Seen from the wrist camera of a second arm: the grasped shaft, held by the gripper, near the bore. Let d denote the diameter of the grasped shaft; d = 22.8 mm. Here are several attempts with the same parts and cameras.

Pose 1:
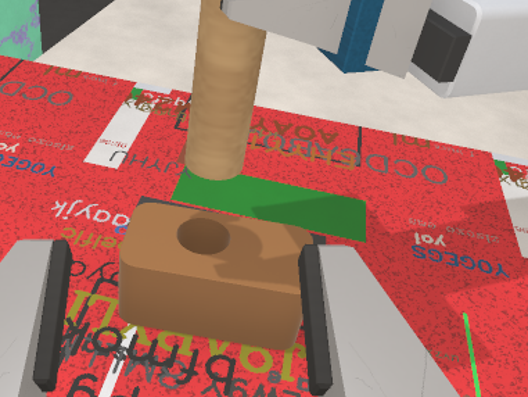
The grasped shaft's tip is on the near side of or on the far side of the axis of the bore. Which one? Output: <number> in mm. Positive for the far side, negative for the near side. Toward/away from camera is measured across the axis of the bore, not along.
0

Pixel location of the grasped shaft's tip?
(213,162)

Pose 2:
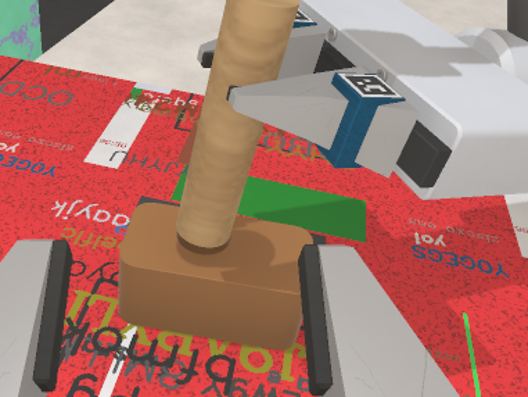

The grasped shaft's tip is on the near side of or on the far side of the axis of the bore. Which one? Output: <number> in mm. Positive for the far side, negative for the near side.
-7

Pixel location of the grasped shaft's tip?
(203,228)

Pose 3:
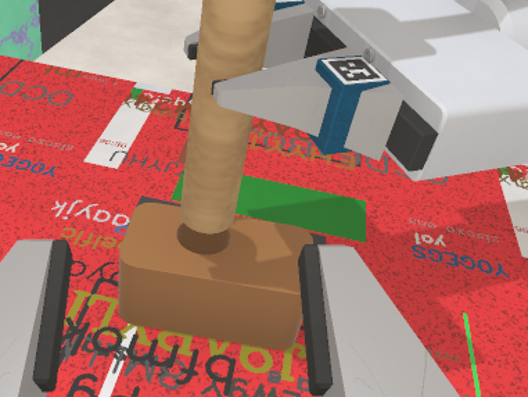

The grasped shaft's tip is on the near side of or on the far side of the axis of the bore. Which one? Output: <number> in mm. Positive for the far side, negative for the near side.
0

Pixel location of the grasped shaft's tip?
(206,214)

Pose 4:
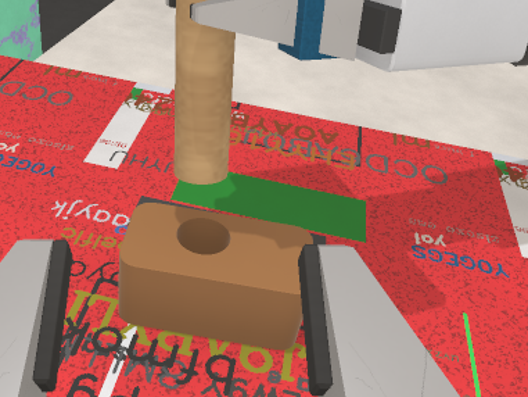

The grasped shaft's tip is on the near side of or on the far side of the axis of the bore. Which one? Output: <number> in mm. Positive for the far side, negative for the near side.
14

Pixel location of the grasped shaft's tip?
(200,172)

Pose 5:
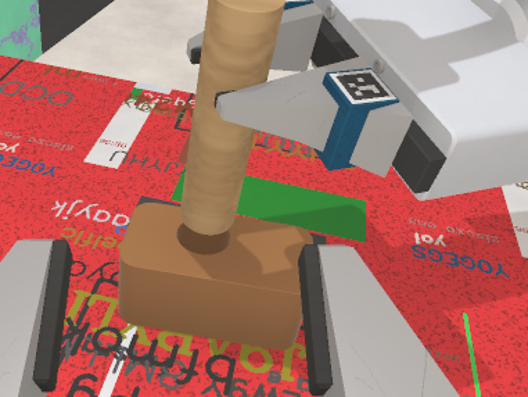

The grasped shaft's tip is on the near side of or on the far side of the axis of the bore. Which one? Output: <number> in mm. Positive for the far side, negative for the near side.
-2

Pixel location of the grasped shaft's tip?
(207,213)

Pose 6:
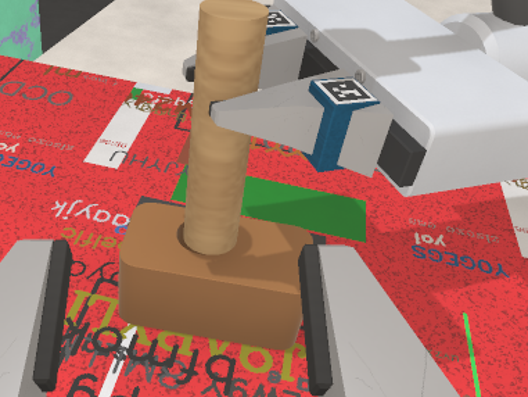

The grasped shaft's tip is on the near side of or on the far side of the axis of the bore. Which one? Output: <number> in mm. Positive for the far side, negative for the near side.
-3

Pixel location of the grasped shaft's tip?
(210,237)

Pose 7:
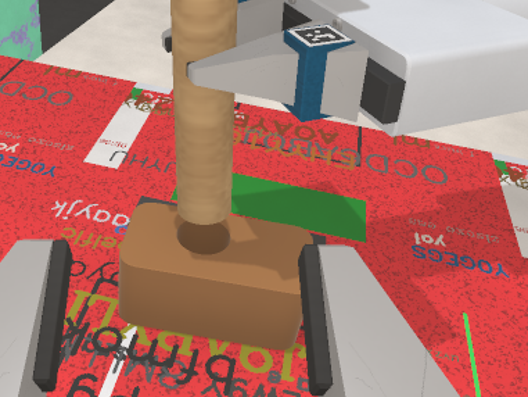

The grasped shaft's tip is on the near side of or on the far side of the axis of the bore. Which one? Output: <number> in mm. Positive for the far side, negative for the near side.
4

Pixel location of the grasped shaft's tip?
(204,208)

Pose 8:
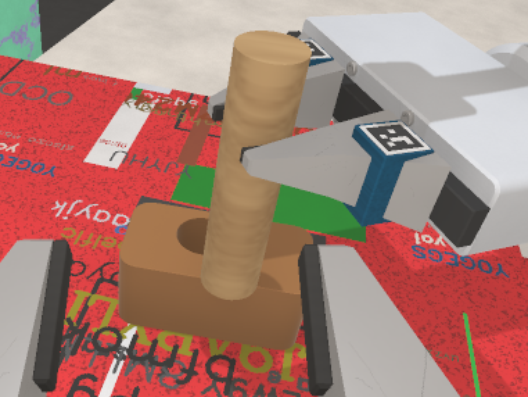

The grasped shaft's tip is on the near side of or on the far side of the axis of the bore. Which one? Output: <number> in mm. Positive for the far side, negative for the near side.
-25

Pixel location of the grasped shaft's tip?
(229,278)
